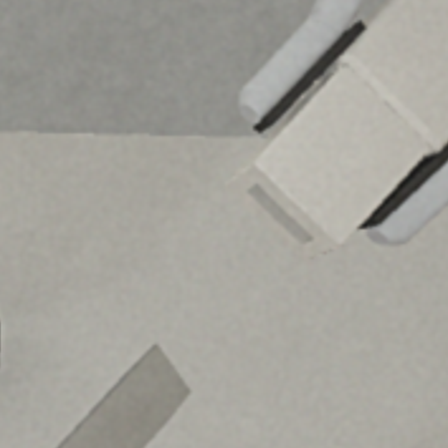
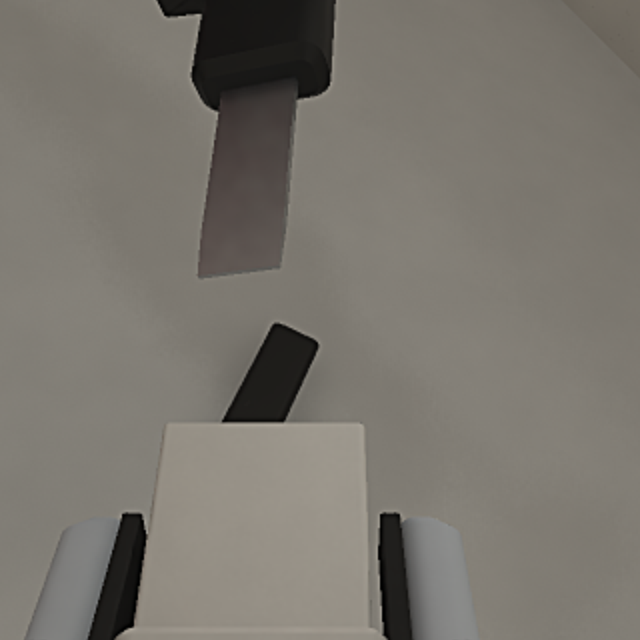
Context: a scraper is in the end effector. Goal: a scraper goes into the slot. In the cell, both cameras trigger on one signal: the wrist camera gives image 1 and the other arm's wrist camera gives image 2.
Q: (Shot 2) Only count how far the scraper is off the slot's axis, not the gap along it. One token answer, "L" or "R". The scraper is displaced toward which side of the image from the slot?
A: L

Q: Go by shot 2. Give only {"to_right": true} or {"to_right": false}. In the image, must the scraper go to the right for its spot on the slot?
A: {"to_right": true}

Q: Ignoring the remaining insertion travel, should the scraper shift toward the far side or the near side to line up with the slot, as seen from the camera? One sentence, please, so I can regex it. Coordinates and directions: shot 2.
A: It should shift toward the near side.

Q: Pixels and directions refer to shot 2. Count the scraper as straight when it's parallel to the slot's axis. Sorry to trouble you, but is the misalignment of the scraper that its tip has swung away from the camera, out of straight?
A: Yes

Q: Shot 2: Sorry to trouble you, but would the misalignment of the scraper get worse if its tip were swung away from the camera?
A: Yes
